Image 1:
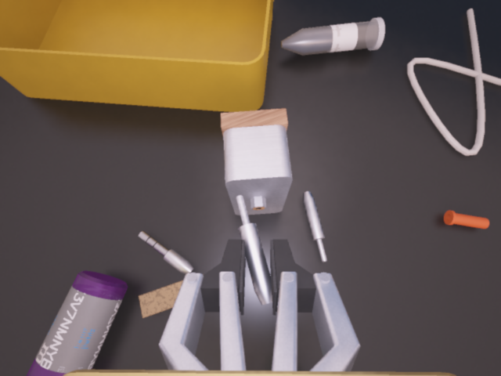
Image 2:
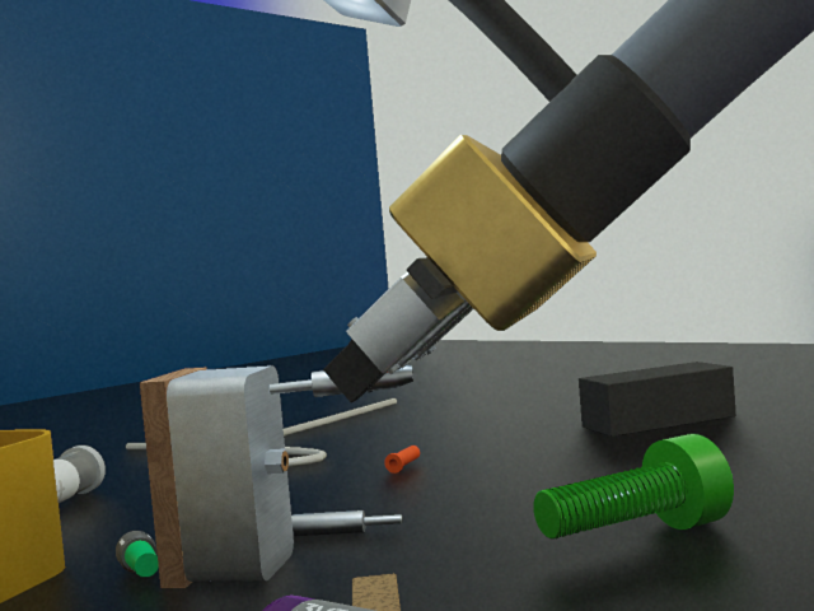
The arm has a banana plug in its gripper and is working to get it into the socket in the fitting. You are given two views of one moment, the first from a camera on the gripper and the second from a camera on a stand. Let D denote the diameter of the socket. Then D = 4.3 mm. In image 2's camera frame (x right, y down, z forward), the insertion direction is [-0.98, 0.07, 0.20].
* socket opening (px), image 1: (258, 208)
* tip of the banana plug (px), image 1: (239, 196)
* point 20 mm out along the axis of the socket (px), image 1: (261, 237)
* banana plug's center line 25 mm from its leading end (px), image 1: (250, 238)
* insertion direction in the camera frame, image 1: [-0.07, -0.94, 0.33]
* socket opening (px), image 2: (284, 461)
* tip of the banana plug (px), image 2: (268, 389)
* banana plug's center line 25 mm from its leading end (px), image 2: (331, 382)
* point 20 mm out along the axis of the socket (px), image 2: (331, 459)
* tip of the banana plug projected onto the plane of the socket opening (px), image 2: (267, 389)
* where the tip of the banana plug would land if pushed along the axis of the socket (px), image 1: (239, 195)
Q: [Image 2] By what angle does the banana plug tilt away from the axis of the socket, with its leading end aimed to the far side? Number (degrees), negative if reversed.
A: -11
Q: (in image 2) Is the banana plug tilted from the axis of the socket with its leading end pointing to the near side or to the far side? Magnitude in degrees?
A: 11 deg to the near side
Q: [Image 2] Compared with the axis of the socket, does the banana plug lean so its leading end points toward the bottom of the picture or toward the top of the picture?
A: down
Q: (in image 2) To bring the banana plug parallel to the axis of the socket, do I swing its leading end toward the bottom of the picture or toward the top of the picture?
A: up
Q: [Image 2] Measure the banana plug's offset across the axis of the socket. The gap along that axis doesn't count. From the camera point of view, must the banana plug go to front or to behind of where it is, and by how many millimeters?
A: To behind, 17.0 mm
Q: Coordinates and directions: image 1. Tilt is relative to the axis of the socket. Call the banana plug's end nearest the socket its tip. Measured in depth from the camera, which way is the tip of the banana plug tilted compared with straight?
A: Away from the camera
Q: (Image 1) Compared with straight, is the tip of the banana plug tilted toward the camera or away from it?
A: The tip is tilted 2° away from the camera.
